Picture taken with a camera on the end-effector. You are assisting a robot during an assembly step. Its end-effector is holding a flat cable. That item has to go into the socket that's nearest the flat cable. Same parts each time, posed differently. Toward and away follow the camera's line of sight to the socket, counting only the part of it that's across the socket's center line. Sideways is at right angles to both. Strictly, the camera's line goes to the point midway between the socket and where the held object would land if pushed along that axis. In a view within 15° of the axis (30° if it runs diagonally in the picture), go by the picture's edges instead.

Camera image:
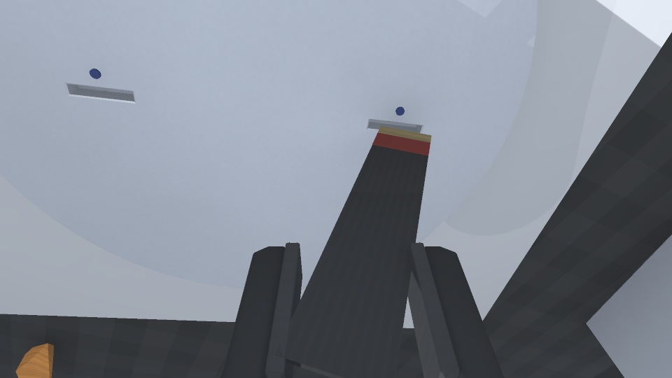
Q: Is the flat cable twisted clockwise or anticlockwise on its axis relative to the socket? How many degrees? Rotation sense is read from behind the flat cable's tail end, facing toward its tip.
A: anticlockwise, 4 degrees
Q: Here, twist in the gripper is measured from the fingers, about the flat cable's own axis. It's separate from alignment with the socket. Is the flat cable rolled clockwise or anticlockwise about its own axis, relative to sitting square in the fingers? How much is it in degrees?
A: clockwise, 5 degrees
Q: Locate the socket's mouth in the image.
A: (395, 127)
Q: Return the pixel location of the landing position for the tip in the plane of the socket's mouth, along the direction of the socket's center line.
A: (403, 128)

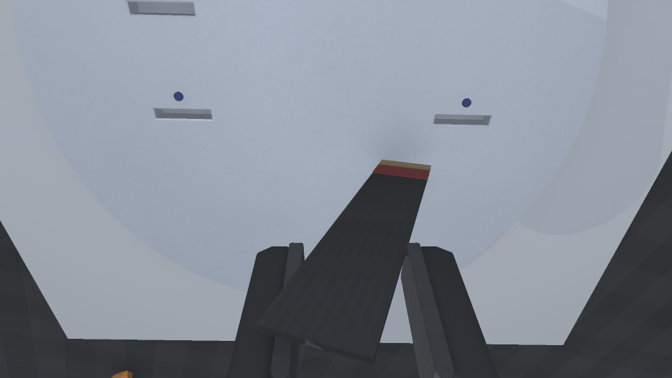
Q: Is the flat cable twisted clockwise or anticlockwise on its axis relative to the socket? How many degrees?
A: anticlockwise, 1 degree
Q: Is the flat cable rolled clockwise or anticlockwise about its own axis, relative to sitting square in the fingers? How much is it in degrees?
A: clockwise, 2 degrees
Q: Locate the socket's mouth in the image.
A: (462, 120)
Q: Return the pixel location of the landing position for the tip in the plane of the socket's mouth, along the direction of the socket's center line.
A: (404, 160)
